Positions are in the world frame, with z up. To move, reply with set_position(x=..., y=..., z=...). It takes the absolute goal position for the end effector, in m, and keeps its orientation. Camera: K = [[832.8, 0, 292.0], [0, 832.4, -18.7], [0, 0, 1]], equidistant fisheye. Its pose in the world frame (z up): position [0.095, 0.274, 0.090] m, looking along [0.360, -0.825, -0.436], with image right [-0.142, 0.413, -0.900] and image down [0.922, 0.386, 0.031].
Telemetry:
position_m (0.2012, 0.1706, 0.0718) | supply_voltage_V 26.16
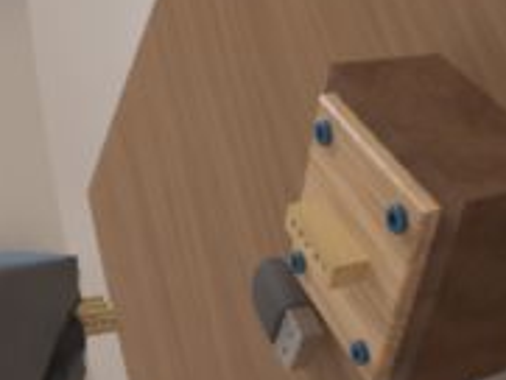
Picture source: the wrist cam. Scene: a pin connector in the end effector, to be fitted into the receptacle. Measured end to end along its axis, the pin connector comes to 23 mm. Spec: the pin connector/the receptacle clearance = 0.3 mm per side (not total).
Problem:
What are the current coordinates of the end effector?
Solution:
(0.2012, 0.1706, 0.0718)
